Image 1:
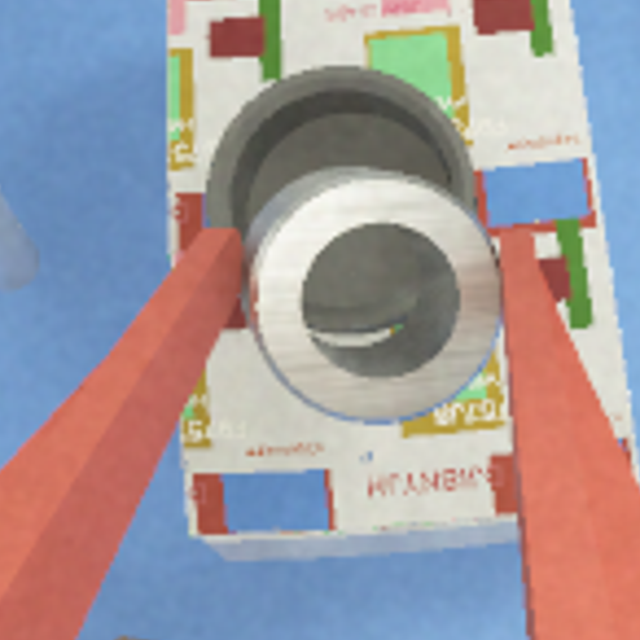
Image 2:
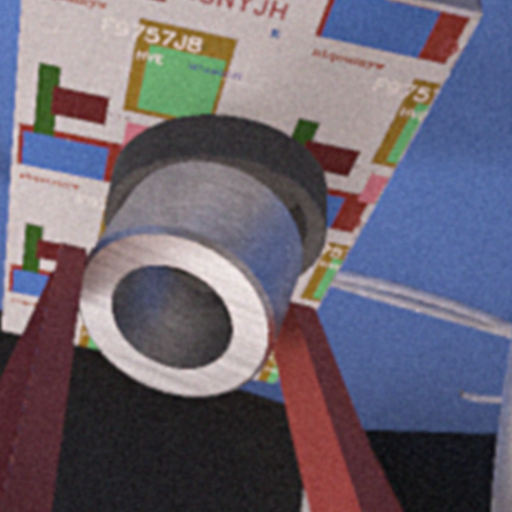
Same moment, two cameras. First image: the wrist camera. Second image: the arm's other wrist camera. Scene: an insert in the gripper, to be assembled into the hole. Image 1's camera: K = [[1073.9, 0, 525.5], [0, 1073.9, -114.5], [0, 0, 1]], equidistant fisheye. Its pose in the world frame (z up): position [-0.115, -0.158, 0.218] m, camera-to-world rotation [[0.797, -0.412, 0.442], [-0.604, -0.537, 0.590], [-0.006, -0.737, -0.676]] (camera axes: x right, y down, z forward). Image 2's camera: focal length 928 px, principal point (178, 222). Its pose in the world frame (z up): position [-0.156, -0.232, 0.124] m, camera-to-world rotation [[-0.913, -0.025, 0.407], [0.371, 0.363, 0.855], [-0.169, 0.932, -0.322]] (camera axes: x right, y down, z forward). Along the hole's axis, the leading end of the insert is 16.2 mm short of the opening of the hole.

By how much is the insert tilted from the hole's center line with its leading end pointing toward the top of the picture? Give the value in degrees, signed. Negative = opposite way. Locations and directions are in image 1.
13.6
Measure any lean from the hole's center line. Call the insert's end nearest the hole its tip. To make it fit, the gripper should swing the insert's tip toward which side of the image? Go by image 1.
Right
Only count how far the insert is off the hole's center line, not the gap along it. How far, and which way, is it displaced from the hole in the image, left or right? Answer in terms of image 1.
4.9 mm right
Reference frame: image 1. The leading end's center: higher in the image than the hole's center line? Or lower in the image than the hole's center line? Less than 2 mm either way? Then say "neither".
lower
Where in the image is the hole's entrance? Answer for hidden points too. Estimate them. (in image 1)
(338, 194)
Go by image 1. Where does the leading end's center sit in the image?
(352, 278)
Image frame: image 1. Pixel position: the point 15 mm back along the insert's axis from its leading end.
(370, 293)
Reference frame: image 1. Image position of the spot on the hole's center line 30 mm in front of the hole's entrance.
(312, 151)
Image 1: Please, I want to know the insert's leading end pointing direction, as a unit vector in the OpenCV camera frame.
[-0.32, 0.22, 0.92]
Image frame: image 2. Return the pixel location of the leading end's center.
(209, 245)
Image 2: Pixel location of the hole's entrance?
(213, 233)
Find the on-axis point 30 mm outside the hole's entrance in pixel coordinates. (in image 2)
(199, 358)
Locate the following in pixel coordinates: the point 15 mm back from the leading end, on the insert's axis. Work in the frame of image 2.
(185, 292)
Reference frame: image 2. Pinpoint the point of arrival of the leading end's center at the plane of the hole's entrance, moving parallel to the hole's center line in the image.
(217, 178)
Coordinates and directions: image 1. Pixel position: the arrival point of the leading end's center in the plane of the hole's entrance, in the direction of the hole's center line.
(363, 290)
